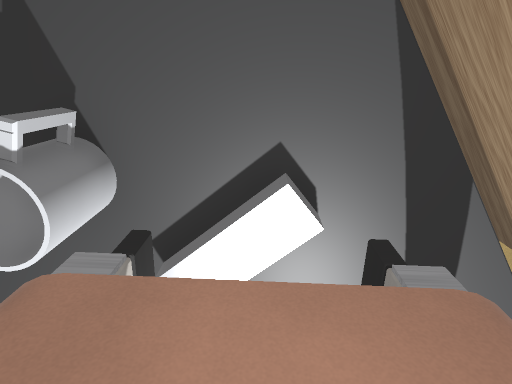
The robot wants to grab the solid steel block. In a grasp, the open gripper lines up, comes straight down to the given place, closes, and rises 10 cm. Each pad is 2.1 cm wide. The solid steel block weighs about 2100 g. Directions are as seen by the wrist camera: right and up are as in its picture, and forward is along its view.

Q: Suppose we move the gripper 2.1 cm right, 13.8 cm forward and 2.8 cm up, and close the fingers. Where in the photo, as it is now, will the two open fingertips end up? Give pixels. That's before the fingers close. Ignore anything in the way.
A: (229, 191) and (335, 195)

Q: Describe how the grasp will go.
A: It slips out as the fingers close.

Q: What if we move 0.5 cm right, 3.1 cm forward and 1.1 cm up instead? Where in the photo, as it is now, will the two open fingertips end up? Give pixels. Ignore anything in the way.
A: (182, 223) and (354, 230)

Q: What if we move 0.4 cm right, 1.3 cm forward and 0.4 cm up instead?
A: (172, 241) and (364, 249)

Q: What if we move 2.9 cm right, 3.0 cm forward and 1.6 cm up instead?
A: (227, 213) and (400, 219)

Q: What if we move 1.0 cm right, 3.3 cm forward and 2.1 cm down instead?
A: (192, 283) and (362, 290)

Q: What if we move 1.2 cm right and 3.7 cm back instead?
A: (155, 278) and (442, 290)

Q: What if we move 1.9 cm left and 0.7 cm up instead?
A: (109, 238) and (319, 246)
